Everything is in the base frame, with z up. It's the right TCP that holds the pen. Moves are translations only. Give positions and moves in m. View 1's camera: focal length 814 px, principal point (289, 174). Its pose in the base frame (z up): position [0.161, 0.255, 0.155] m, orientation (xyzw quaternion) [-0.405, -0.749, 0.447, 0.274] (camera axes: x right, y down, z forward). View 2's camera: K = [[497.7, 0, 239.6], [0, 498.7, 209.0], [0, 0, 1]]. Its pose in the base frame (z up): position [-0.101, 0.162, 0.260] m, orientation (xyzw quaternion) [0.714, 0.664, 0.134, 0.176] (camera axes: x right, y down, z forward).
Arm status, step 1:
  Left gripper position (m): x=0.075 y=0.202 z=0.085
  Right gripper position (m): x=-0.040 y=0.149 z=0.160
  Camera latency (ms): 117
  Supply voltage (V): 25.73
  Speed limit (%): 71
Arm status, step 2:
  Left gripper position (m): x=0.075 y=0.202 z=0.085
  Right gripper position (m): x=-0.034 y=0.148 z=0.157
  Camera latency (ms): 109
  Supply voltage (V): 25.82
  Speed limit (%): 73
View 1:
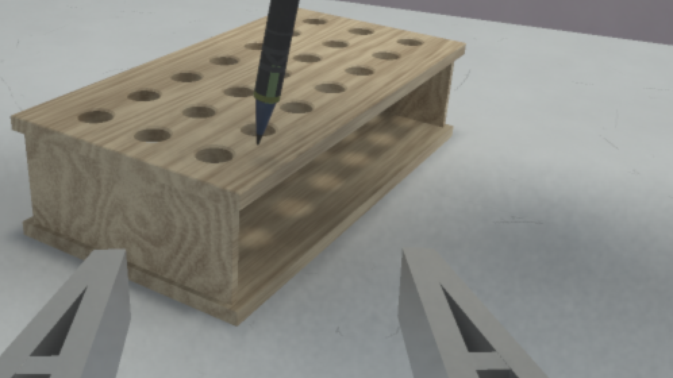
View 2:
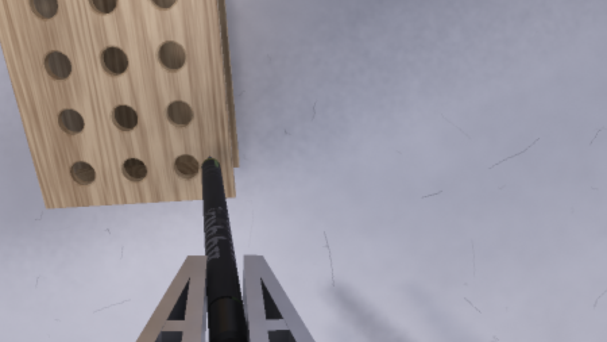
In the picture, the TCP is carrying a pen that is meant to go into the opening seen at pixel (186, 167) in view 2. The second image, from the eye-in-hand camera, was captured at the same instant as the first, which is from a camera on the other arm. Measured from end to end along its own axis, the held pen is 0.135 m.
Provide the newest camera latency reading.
109 ms
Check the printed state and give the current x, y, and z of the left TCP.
x=0.075 y=0.202 z=0.085
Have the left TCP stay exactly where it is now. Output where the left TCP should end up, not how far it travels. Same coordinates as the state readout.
x=0.075 y=0.202 z=0.085
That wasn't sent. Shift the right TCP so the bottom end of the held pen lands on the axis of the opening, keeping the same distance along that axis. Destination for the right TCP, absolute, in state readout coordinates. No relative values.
x=-0.028 y=0.136 z=0.157
